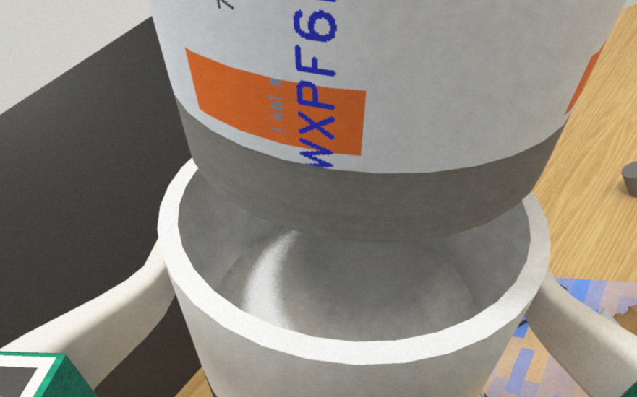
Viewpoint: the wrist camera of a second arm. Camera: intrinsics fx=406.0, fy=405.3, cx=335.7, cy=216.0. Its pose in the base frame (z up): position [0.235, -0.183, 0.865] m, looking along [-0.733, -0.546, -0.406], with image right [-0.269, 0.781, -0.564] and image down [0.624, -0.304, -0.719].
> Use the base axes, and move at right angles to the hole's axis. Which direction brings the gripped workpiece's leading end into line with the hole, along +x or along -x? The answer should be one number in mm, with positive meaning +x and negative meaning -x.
6
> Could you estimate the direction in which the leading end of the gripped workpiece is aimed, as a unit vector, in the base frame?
[-0.06, -0.62, -0.78]
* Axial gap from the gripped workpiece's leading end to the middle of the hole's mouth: 12 mm
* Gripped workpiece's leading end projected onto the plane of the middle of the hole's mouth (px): (359, 176)
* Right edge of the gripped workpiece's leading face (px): (523, 135)
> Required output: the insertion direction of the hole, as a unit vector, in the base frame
[0.00, -0.61, -0.79]
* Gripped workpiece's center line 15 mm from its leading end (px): (371, 42)
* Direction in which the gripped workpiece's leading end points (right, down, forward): [-0.02, 0.71, 0.70]
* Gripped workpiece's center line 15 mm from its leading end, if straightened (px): (371, 40)
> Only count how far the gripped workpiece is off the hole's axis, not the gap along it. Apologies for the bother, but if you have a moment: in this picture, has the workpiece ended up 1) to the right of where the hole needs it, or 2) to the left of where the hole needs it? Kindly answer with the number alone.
1
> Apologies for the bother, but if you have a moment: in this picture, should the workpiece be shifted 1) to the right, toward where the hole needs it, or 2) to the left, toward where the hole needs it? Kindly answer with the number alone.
2
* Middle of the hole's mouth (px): (353, 192)
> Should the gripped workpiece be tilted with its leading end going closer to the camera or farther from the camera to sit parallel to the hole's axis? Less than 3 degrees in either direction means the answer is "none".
Closer
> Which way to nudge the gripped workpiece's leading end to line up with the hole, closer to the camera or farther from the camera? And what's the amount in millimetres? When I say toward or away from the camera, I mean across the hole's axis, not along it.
6 mm closer
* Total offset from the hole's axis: 6 mm
